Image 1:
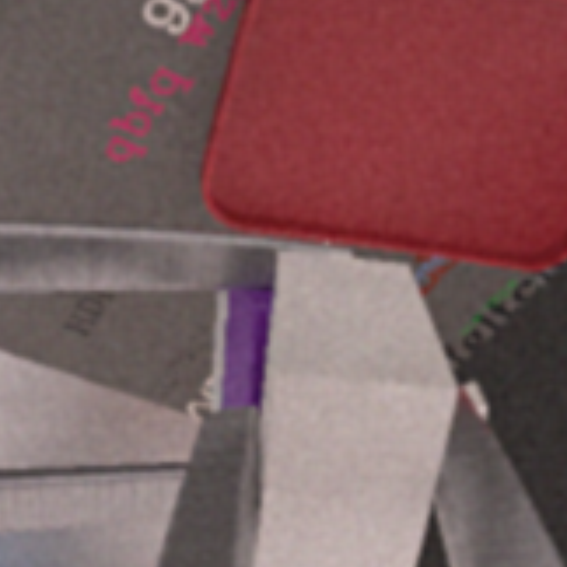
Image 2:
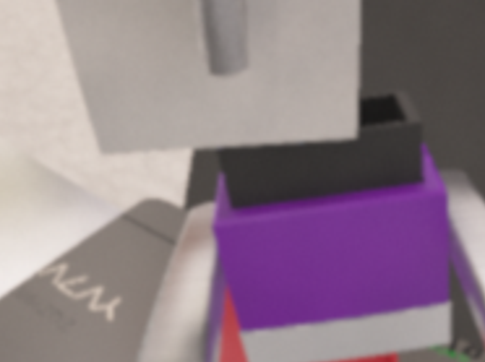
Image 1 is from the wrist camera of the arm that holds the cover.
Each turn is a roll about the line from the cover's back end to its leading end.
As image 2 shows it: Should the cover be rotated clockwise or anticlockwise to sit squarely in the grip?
anticlockwise

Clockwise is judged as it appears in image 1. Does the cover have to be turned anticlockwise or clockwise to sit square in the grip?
anticlockwise
